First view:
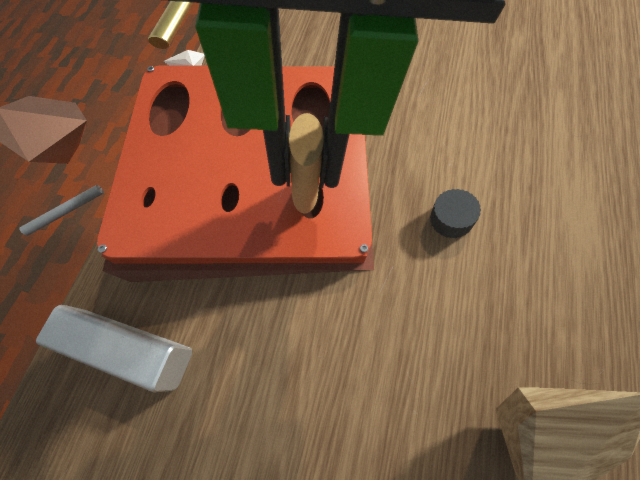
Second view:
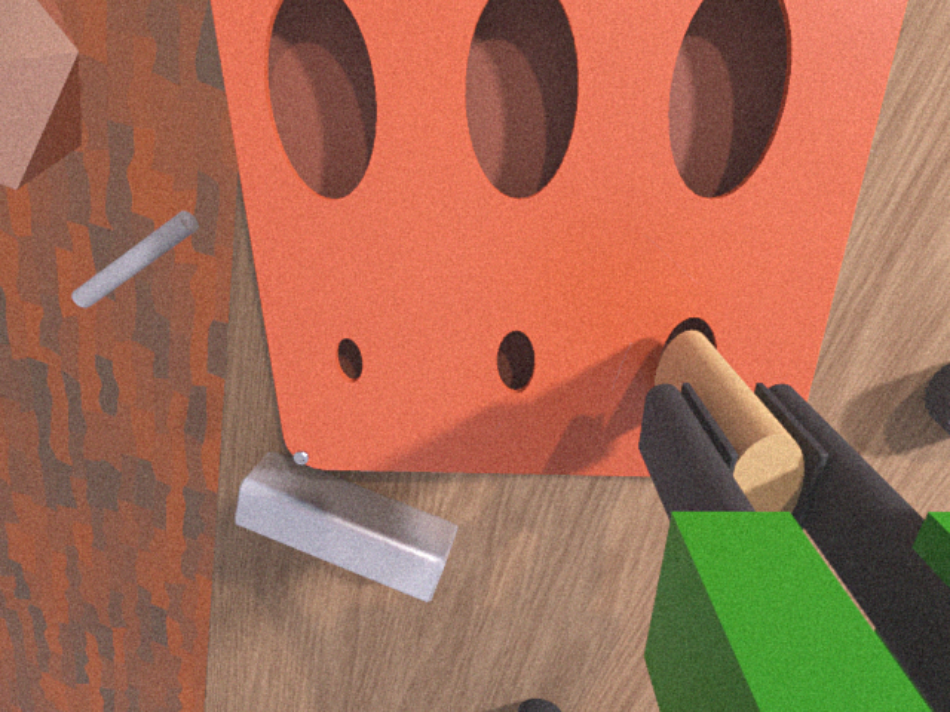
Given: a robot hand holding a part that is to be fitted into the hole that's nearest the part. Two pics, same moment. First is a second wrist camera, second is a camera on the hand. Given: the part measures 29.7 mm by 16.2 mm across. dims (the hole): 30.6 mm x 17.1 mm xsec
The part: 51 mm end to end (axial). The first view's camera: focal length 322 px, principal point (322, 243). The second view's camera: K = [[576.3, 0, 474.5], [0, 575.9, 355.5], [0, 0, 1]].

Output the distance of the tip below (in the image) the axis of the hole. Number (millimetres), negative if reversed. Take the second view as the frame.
0.5

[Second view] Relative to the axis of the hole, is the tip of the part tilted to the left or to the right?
left

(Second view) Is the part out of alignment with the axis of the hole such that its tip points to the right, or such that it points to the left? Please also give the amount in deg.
3° left

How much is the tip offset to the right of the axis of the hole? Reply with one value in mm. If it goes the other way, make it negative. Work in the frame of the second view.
-3.3

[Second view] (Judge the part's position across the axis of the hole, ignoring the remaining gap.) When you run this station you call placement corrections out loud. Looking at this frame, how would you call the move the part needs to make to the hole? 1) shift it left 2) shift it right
2

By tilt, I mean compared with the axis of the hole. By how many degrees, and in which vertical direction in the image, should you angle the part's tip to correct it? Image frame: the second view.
3° down

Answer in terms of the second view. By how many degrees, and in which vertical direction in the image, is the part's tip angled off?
3° up

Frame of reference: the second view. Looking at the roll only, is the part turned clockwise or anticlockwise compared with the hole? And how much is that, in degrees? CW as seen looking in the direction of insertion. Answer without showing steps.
1° clockwise
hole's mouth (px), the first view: (310, 197)
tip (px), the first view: (304, 191)
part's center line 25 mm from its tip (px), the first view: (305, 169)
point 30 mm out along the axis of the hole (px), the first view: (309, 169)
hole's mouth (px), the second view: (687, 364)
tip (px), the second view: (683, 377)
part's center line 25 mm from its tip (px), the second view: (715, 424)
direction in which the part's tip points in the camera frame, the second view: [0.00, -0.44, 0.90]
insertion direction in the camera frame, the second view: [0.05, -0.40, 0.91]
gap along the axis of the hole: 7.6 mm
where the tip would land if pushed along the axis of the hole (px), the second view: (676, 366)
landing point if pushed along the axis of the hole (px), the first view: (305, 197)
